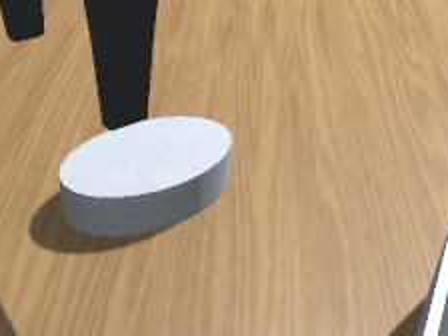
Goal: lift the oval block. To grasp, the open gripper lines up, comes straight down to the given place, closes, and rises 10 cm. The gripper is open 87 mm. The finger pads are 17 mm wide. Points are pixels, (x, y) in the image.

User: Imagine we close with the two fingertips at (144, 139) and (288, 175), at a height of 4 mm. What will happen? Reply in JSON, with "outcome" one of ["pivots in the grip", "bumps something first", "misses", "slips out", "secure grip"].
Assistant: {"outcome": "slips out"}
